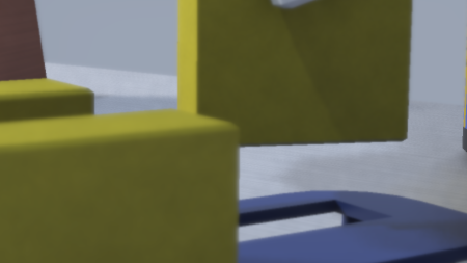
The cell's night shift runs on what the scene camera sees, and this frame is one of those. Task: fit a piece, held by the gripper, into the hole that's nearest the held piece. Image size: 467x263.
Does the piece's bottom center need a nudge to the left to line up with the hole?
Yes

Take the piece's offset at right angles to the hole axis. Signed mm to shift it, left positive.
1.4 mm

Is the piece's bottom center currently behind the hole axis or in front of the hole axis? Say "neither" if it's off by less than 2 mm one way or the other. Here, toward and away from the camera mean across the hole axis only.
neither

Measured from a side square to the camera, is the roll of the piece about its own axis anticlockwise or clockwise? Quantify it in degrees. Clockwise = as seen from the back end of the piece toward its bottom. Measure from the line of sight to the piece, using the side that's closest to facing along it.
Anticlockwise, 17°

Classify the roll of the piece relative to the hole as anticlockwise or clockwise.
Clockwise
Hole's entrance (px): (281,220)
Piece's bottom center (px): (290,137)
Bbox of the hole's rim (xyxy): [164, 199, 393, 245]
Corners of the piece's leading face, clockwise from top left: (181,134), (372,128), (402,141), (199,148)
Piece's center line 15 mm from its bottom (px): (292,57)
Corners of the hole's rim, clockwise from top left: (164,224), (335,199), (393,216), (217,245)
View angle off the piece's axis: 80°
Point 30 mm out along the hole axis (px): (284,62)
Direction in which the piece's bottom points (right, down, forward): [-0.01, 0.98, 0.18]

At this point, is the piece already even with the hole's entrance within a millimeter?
No
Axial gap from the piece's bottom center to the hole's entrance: 16.0 mm
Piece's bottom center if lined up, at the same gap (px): (282,137)
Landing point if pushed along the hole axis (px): (288,221)
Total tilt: 0°
